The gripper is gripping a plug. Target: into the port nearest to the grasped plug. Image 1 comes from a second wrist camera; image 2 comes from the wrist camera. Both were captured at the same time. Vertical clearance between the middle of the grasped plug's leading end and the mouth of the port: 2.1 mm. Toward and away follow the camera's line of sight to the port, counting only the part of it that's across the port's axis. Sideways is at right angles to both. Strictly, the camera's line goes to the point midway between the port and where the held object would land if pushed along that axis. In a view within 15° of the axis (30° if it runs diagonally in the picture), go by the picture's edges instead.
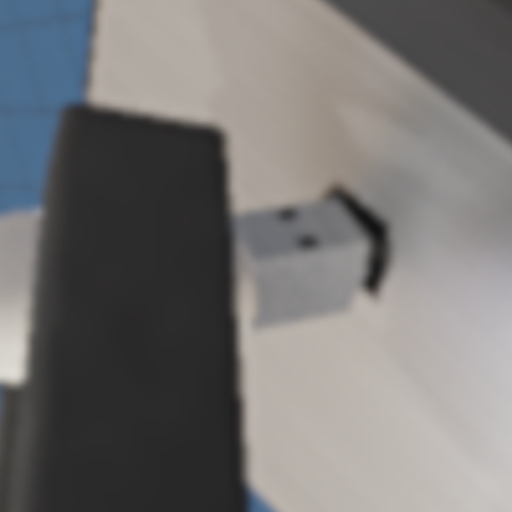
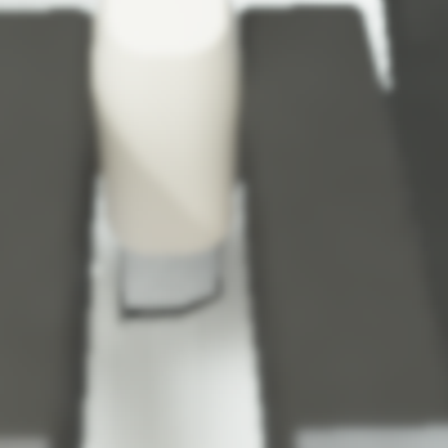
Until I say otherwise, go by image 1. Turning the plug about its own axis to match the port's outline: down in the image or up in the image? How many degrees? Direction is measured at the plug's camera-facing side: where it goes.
1 degree up
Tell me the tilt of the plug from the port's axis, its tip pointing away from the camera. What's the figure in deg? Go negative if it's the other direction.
-1
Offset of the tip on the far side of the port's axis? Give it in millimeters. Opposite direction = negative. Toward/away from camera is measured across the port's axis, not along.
-1
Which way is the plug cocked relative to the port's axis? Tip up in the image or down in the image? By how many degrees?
15 degrees down
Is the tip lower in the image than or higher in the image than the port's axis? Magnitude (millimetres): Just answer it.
0 mm
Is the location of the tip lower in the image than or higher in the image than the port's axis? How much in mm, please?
0 mm
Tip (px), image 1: (342, 249)
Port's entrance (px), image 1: (352, 238)
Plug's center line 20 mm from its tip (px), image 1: (130, 283)
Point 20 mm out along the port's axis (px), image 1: (169, 331)
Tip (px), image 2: (170, 263)
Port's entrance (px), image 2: (168, 262)
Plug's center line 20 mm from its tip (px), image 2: (167, 120)
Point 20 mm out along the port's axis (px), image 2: (134, 181)
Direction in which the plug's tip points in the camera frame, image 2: [-0.01, 0.72, 0.69]
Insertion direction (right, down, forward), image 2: [0.11, 0.53, 0.84]
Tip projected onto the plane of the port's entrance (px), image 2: (173, 271)
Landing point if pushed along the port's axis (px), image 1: (359, 240)
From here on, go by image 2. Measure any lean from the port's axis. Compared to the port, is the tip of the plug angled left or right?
Left.
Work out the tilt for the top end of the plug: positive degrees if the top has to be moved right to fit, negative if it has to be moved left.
-11°
